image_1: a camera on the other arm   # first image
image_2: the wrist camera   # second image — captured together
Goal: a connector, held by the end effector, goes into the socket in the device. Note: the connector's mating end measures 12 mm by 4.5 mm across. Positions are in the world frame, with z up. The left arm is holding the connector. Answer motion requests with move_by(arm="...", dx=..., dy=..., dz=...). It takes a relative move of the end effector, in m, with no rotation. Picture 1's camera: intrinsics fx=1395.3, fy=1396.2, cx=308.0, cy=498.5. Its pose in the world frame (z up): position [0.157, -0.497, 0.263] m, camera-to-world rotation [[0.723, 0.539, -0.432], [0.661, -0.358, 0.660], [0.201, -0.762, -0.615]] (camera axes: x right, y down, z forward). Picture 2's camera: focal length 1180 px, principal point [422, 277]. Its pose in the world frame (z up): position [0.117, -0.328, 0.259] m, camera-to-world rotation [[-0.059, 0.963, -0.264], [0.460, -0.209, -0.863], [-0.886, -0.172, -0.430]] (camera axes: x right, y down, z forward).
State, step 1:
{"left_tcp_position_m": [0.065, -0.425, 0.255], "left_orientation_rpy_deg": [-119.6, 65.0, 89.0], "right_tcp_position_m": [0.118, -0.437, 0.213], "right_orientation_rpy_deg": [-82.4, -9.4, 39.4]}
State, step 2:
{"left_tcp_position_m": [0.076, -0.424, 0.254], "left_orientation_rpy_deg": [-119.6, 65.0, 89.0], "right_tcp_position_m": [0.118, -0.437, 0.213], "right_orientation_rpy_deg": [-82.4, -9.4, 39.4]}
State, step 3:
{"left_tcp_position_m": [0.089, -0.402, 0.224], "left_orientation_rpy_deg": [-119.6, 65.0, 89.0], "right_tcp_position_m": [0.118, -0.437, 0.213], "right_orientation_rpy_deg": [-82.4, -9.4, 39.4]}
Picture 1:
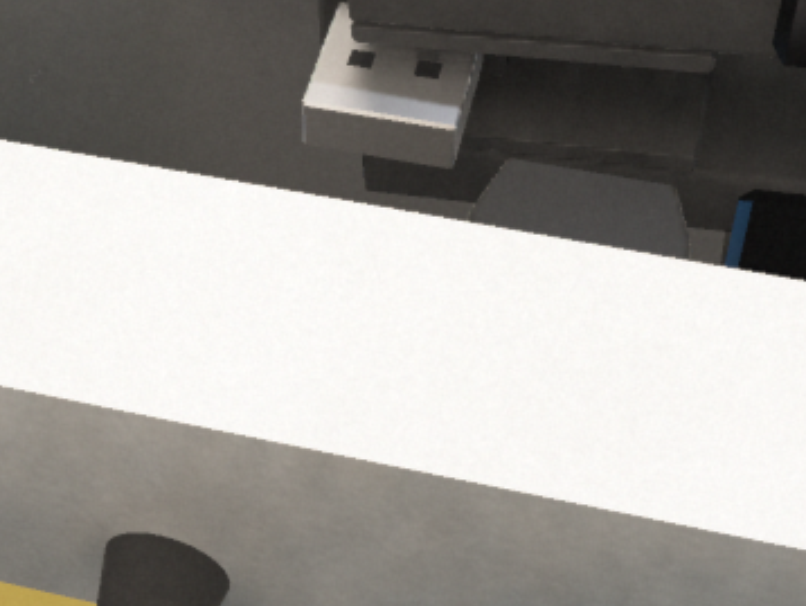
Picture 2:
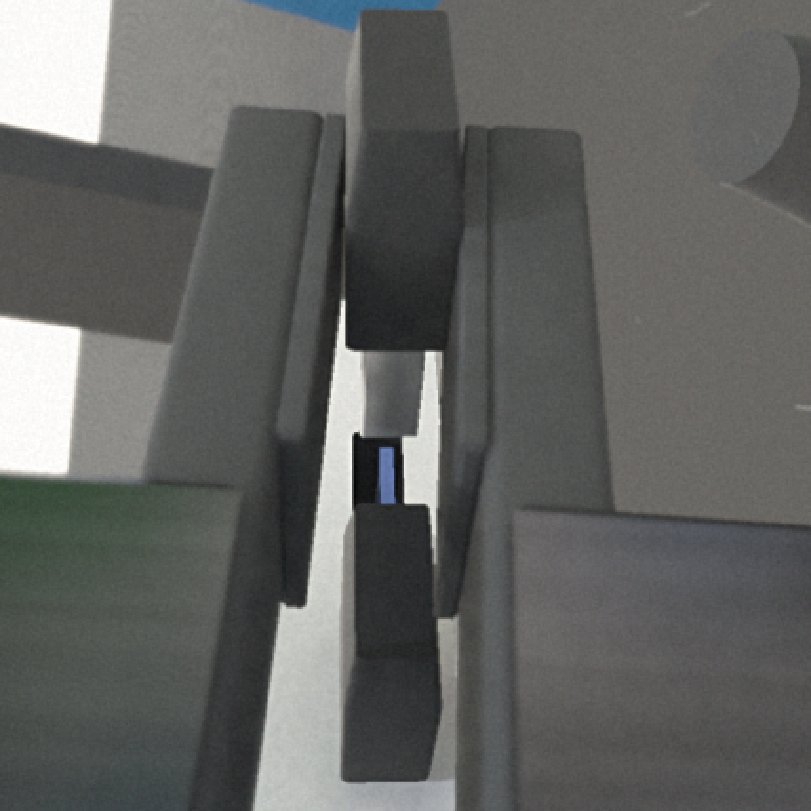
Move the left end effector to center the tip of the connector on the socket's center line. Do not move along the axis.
move_by(arm="left", dx=-0.004, dy=-0.002, dz=-0.001)
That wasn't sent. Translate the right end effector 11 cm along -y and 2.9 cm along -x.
move_by(arm="right", dx=-0.029, dy=-0.110, dz=0.000)
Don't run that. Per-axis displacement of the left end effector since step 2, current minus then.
[0.013, 0.022, -0.030]
